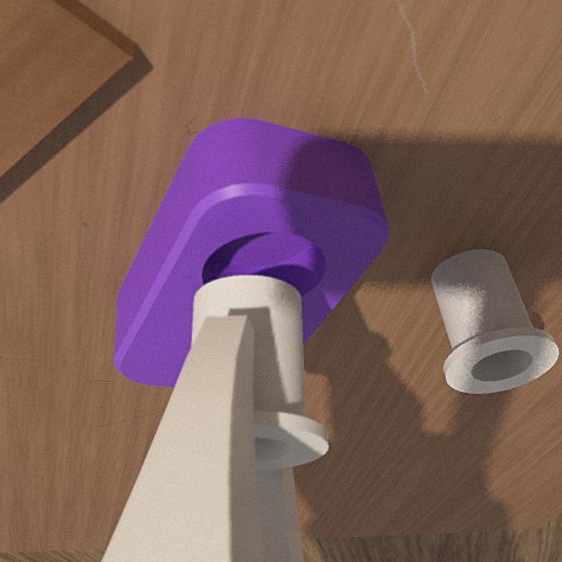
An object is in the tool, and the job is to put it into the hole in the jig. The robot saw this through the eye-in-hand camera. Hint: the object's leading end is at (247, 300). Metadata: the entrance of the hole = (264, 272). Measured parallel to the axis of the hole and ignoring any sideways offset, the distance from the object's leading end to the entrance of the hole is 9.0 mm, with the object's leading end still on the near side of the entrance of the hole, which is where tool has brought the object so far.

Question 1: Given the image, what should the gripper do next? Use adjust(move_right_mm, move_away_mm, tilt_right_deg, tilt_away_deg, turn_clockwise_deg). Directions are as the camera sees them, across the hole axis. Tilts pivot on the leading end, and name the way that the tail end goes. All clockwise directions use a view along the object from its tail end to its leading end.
adjust(3.6, 4.6, 5, -7, 0)
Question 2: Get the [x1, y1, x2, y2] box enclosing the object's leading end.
[194, 275, 300, 323]
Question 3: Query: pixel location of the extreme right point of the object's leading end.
(300, 299)
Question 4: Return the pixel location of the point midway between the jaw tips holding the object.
(251, 356)
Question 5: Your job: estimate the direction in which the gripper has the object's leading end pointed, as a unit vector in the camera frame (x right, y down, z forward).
[-0.03, -0.81, 0.58]
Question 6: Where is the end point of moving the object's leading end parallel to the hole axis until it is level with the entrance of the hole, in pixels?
(243, 259)
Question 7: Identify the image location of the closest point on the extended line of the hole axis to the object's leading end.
(269, 312)
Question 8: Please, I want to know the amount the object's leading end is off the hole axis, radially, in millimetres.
5.8 mm
